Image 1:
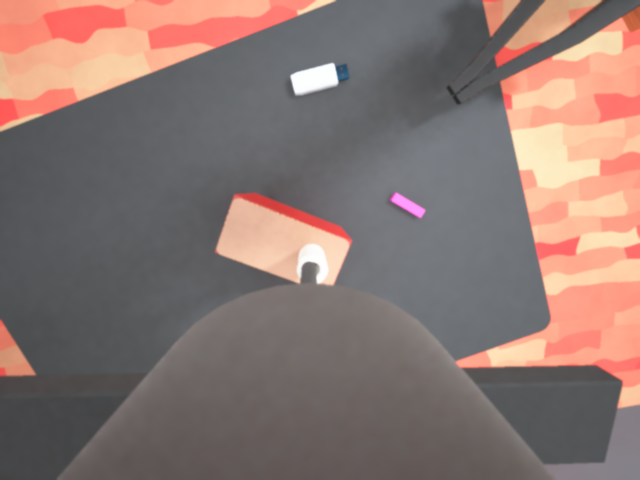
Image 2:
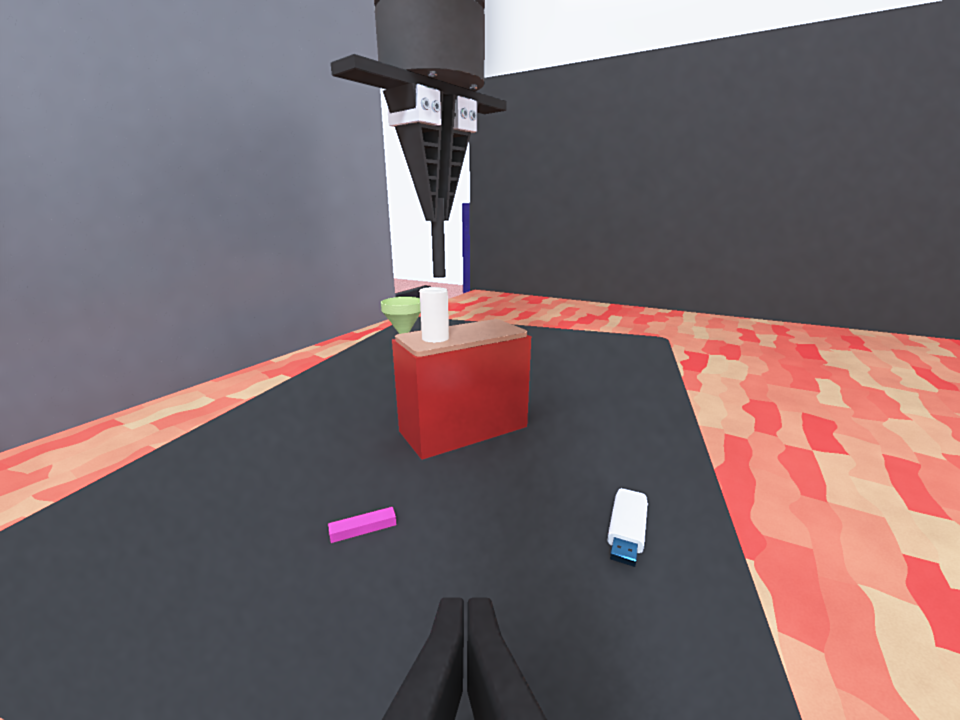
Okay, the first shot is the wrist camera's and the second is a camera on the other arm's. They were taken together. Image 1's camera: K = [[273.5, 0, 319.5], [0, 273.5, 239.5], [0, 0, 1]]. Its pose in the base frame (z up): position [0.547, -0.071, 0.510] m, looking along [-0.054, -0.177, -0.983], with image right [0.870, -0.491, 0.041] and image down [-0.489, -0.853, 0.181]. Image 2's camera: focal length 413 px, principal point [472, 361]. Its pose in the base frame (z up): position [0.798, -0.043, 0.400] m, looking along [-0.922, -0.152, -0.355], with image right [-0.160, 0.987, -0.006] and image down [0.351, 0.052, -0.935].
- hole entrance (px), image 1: [312, 270]
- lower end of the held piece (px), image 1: [308, 268]
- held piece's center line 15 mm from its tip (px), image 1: [308, 276]
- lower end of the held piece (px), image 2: [439, 277]
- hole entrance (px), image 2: [433, 289]
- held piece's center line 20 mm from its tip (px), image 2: [438, 246]
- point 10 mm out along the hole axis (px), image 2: [433, 275]
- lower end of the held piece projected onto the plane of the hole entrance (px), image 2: [439, 290]
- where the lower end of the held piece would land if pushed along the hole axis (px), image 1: [308, 264]
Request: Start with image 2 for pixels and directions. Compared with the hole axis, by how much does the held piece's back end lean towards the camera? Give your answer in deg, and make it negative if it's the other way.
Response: 0.0
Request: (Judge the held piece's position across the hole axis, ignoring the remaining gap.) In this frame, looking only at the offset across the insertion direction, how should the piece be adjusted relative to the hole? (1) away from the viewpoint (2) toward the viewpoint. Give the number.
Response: 1
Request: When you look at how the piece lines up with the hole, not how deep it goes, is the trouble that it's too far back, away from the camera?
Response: No
